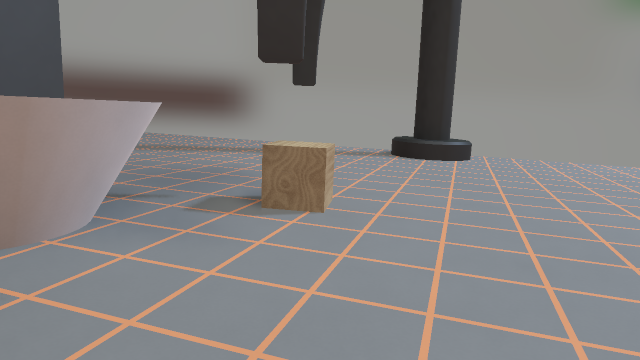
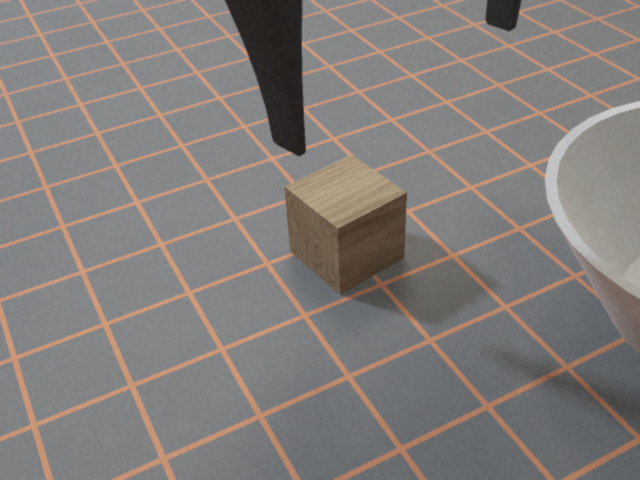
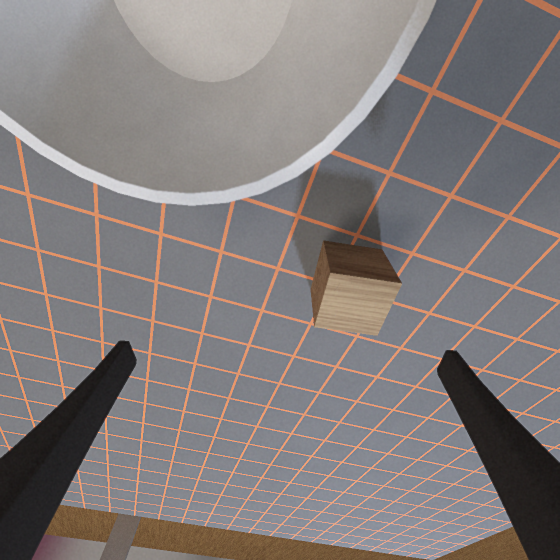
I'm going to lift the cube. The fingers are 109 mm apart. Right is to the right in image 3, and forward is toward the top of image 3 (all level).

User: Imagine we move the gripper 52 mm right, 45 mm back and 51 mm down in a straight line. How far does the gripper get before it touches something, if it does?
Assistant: All the way
